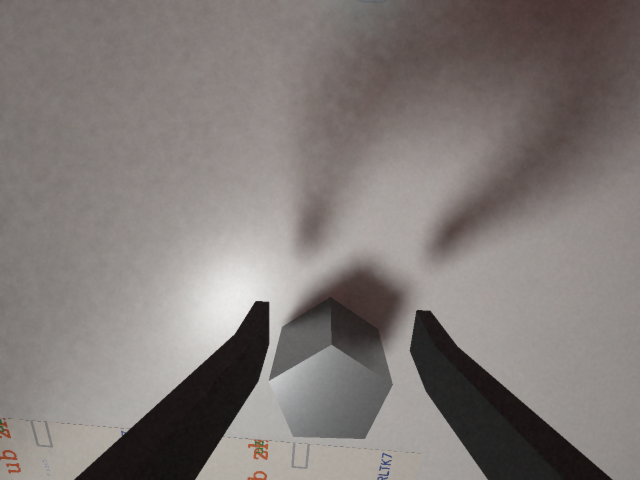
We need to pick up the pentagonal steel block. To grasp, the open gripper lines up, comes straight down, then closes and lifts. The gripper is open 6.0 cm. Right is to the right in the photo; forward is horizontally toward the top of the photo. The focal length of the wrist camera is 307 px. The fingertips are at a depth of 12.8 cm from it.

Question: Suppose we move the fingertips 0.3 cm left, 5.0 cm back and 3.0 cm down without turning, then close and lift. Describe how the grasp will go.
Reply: It's held firmly, and lifts cleanly.

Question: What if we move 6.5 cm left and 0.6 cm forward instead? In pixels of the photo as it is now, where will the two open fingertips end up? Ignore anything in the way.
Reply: [113, 308] and [256, 316]
